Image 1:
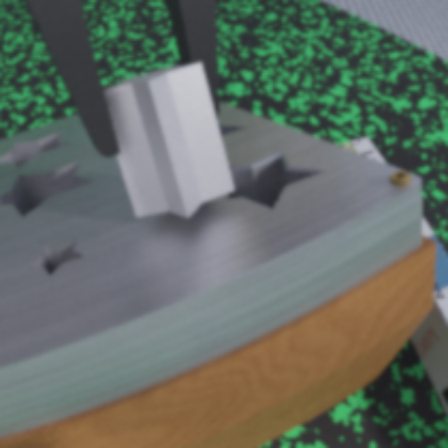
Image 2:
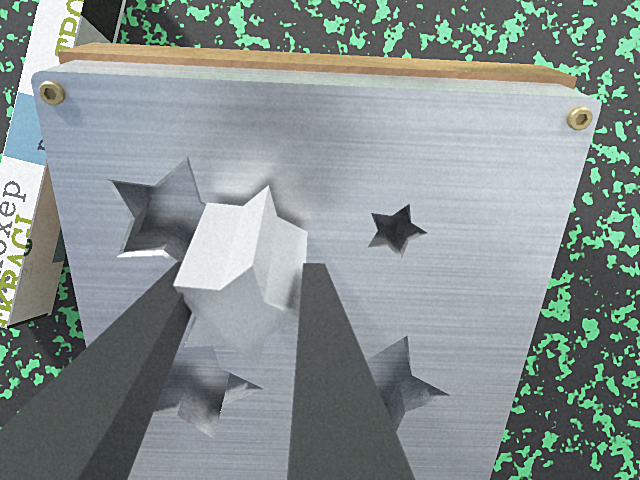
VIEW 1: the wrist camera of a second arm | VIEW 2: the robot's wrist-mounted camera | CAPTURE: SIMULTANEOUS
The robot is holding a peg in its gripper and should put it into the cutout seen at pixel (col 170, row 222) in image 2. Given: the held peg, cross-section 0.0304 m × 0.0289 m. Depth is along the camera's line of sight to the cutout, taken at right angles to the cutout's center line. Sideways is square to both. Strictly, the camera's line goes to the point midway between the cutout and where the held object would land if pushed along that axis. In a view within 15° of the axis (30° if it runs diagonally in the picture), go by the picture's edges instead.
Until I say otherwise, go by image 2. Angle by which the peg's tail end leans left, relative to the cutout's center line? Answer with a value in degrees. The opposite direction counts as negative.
-2
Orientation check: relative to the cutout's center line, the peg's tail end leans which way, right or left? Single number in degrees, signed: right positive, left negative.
2
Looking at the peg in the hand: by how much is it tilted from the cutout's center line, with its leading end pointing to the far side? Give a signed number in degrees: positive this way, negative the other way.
-5
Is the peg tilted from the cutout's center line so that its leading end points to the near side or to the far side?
Near side
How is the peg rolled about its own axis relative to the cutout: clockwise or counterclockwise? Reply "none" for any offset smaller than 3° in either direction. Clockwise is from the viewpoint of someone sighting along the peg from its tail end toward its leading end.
none
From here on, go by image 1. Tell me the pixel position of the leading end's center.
[184, 198]
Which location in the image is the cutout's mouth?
[258, 179]
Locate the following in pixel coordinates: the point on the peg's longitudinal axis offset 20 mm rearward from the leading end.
[166, 137]
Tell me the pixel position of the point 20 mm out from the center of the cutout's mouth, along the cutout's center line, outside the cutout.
[246, 122]
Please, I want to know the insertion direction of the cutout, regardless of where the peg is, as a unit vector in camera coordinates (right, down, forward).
[0.24, 0.93, 0.29]
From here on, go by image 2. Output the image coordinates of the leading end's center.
[253, 231]
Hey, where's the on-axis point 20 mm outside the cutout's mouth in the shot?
[150, 253]
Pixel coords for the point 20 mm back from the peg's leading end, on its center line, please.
[245, 270]
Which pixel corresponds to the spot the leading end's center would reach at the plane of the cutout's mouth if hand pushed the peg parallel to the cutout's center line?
[255, 226]
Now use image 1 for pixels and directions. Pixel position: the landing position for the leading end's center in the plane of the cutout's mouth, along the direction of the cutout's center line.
[186, 207]
